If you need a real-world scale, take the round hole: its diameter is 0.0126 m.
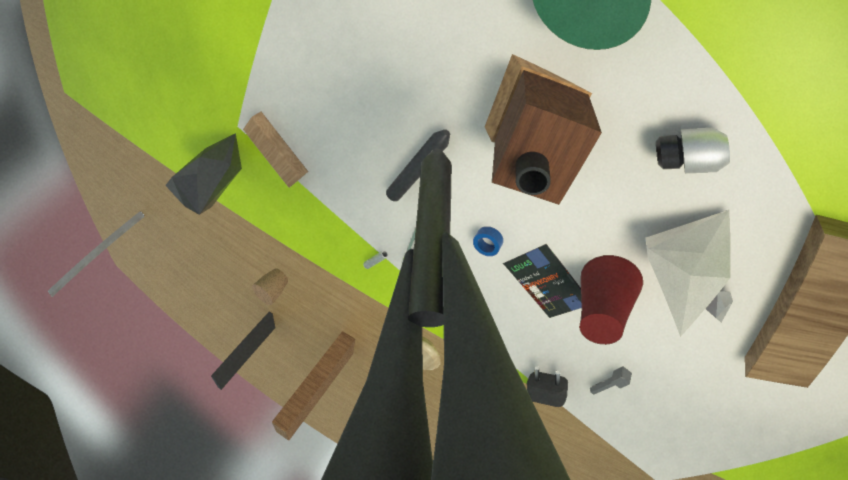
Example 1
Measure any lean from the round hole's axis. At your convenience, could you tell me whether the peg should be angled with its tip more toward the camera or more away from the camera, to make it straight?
Away

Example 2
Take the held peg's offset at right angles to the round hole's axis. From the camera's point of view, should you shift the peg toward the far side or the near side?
The far side

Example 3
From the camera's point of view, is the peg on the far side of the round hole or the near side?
The near side

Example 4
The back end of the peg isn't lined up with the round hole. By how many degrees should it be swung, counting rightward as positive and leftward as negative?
-6°

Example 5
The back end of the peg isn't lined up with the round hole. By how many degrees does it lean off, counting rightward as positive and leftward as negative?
+6°

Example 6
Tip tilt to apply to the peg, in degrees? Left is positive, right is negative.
-6°

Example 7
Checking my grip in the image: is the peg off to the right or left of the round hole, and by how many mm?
Left, 41.3 mm

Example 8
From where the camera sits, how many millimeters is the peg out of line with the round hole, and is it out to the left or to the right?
41.3 mm, to the left

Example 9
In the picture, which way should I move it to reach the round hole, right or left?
right
